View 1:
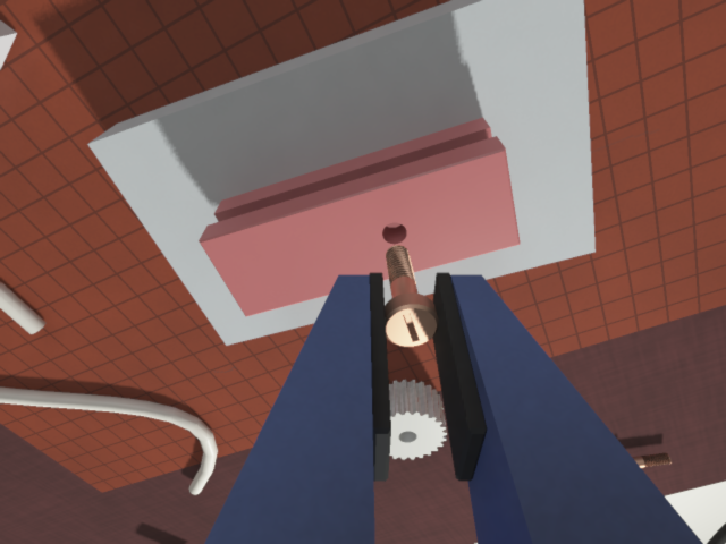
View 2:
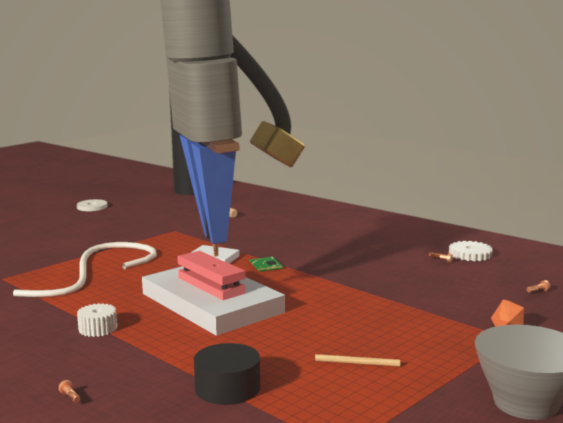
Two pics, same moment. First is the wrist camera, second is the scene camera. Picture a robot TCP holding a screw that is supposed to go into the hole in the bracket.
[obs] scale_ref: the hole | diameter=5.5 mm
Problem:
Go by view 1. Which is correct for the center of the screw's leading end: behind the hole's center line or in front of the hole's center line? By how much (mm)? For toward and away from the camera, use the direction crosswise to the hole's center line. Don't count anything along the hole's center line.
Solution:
0.2 mm in front

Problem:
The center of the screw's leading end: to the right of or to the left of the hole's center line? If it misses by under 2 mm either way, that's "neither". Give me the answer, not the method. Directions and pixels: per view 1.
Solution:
neither

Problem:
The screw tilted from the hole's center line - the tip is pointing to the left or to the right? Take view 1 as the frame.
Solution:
left
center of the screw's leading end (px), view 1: [397, 254]
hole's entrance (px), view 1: [394, 233]
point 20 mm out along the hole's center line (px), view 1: [400, 286]
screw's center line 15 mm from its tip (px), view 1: [405, 298]
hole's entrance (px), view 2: [215, 265]
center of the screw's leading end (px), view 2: [215, 255]
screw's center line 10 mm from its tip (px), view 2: [215, 244]
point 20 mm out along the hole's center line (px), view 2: [215, 243]
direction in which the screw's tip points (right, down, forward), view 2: [-0.01, 0.95, 0.31]
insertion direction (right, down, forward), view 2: [0.01, 0.96, 0.27]
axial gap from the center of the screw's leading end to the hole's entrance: 8.9 mm
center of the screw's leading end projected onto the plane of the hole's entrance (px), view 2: [216, 265]
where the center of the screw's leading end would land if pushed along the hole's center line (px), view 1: [394, 232]

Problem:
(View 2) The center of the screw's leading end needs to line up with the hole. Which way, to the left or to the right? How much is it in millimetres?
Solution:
0.2 mm left
